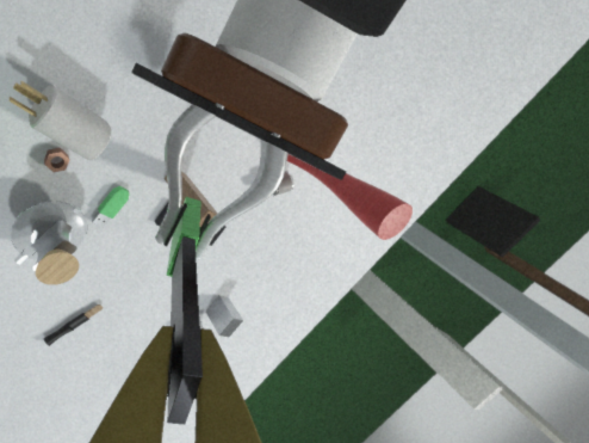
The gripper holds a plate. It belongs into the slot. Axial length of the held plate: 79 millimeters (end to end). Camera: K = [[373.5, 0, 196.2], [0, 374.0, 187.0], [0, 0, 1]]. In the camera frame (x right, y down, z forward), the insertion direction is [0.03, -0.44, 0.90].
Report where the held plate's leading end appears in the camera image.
(183, 258)
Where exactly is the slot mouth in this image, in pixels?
(182, 257)
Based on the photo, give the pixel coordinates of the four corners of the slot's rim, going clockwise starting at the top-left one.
(183, 235), (195, 239), (181, 277), (169, 274)
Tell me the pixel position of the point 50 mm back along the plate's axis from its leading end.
(183, 333)
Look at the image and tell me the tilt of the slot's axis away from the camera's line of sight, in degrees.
36.8°
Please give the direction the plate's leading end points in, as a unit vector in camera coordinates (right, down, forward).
[-0.04, -0.46, 0.89]
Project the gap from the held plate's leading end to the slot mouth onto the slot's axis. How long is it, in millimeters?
5.3 mm
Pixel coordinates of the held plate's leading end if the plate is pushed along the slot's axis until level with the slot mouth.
(183, 252)
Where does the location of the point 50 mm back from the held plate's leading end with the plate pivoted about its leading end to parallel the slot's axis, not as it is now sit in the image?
(175, 331)
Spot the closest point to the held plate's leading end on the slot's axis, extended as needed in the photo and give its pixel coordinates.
(181, 263)
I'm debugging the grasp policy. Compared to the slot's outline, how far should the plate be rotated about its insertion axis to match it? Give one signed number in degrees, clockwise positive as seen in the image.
4.3°
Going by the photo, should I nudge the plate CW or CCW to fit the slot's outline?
Nudge it 4.3° CW.
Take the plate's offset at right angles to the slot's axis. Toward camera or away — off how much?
3.5 mm toward the camera.
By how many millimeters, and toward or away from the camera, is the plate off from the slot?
3.5 mm toward the camera.
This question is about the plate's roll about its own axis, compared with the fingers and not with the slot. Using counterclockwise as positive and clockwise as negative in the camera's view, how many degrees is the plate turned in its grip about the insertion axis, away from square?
-9.4°
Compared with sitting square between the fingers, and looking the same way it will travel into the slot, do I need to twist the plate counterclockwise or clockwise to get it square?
counterclockwise
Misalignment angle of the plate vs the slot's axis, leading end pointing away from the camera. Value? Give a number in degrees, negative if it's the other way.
-1.0
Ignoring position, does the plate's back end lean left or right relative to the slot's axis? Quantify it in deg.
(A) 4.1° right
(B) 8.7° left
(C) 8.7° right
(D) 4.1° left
A
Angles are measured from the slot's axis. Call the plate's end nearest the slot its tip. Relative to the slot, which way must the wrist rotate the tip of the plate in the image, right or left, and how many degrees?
Right, 4.1 degrees
